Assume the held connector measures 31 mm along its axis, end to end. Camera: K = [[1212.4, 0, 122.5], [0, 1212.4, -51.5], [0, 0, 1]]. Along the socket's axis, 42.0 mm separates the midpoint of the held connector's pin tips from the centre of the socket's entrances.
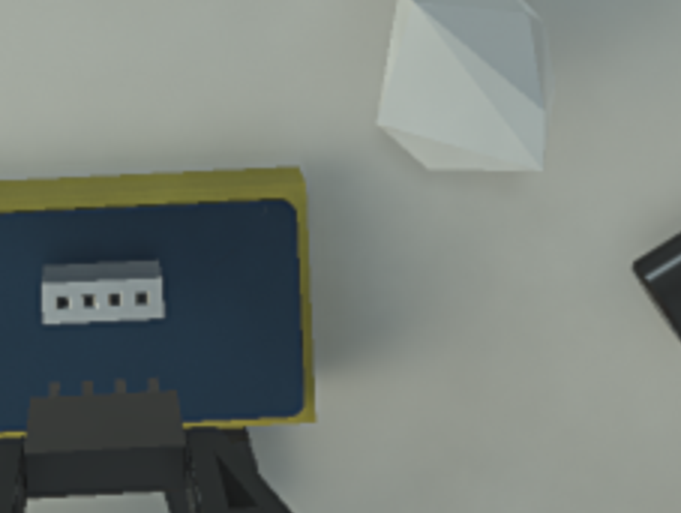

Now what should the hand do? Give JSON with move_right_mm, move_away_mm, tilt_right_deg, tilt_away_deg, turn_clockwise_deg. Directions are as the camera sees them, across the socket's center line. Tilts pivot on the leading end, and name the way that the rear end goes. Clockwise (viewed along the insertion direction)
{"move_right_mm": 0.0, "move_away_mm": 0.0, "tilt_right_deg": 0, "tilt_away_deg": 0, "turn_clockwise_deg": 0}
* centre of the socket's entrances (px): (102, 301)
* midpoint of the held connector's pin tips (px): (104, 384)
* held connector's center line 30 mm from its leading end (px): (105, 471)
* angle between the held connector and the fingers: 0.0°
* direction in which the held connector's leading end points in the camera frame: [-0.02, -0.02, 1.00]
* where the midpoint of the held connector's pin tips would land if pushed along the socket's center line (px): (102, 301)
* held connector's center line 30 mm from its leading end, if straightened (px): (105, 471)
